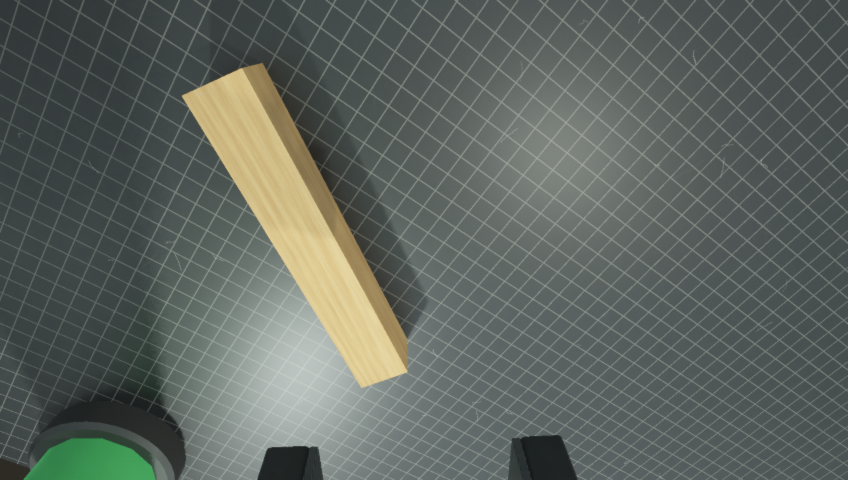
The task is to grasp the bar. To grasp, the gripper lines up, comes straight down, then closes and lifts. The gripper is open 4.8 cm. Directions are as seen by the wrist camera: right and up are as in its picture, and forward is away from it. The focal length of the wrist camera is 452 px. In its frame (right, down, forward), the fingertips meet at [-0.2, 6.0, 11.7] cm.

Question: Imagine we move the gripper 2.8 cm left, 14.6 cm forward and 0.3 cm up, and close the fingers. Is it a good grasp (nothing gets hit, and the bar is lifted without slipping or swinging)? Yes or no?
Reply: Yes
